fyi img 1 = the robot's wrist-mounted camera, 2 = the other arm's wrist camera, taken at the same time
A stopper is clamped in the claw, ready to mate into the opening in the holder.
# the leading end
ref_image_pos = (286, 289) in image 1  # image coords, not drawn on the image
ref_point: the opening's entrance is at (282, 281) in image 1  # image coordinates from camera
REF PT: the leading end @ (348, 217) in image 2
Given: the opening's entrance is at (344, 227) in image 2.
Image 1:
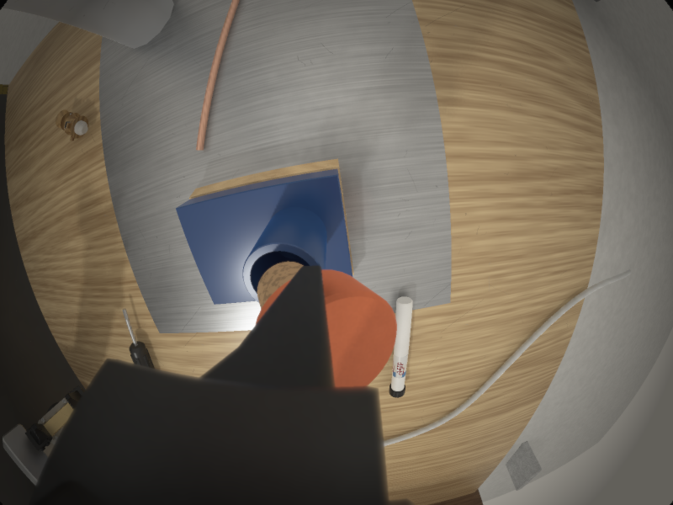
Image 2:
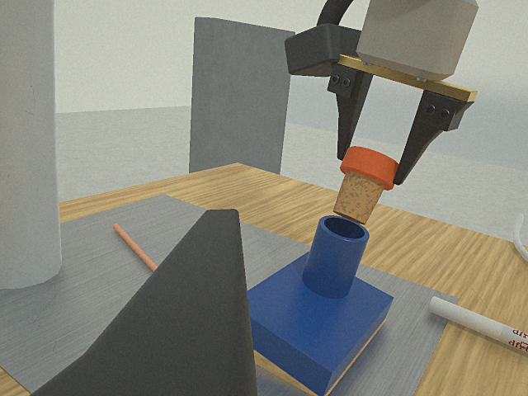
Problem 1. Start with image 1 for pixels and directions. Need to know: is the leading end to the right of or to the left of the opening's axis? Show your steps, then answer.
Leading end at (286, 289), opening at (282, 281)
Gap along the axis ≈ 6.4 mm
Pushed straight in, it lands at (288, 280)
Its miss has a component of 5.8 px to the right
Scale that way ≈ 2.53 px/mm
Offset = 5.8 / 2.53 = 2.3 mm
Answer: right
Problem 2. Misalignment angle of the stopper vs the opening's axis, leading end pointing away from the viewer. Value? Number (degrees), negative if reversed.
17
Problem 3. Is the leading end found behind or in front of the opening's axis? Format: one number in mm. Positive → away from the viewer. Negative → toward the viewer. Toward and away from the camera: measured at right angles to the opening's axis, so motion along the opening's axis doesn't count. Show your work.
Image 1: leading end at (286, 289), opening at (282, 281)
Image 2: leading end at (348, 217), opening at (344, 227)
Let g be the gap along the axis, d the offset away from image 1's camera, and s the offset to the right in image 1
s ≈ 2.3 mm
In image 1 it looks 2.7 mm out along the axis: 0.58 g + 0.81 d - 0.02 s = 2.7
In image 2 it looks 6.9 mm out along the axis: 0.91 g - 0.29 d + 0.29 s = 6.9
Solving: g = 6.5 mm, d = -1.2 mm
Answer: -1.2
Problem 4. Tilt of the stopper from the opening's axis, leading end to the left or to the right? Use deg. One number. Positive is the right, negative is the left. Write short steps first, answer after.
Leading end at (286, 289)
30 mm back along its center line: (319, 333)
If it were straight, that would be at (271, 350)
The difference has a component of 41.6 px to the right
At about 3.57 px/mm, that's 41.6 / 3.57 = 11.7 mm
Its back end leans asin(11.7 / 30) = 23° that way, so its leading end points to the left
Answer: -23
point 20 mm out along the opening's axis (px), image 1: (272, 314)
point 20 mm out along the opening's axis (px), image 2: (353, 199)
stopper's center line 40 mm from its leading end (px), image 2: (373, 161)
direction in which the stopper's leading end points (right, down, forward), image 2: [-0.40, 0.91, -0.06]
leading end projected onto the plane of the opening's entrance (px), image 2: (345, 226)
